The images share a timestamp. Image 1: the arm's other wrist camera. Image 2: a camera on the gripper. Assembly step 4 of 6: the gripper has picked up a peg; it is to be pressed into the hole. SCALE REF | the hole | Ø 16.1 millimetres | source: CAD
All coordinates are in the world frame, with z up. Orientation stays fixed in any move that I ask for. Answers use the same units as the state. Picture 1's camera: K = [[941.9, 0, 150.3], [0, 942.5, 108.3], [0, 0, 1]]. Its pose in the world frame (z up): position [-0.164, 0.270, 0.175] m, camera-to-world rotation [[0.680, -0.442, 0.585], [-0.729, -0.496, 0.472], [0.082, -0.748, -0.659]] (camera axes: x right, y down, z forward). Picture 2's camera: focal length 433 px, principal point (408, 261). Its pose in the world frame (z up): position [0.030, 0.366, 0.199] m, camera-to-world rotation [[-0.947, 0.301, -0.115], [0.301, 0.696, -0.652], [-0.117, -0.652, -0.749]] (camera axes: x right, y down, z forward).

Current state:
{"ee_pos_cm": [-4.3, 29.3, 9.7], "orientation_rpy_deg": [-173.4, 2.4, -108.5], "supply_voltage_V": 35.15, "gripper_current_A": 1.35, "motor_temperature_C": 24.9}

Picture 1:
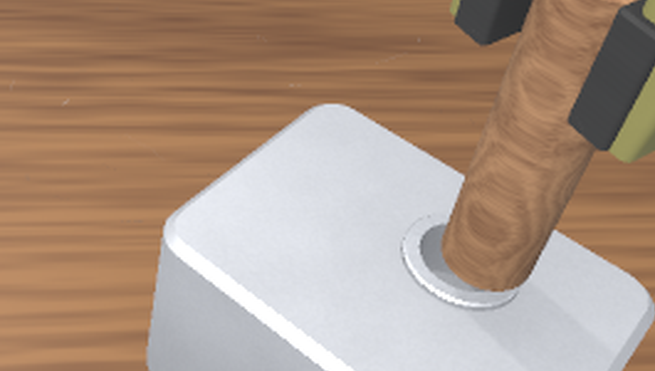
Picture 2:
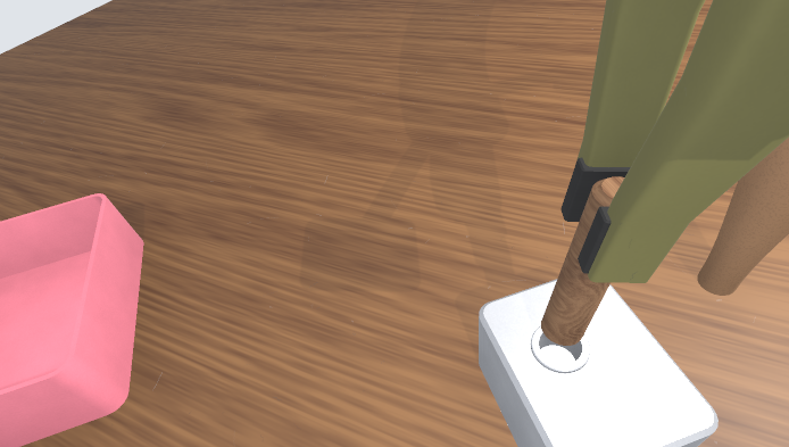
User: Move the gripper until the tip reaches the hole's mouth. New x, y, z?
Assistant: [-4.1, 29.7, 9.3]

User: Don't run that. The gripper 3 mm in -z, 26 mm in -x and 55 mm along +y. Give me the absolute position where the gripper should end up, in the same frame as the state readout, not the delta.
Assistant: [-6.9, 34.8, 9.4]
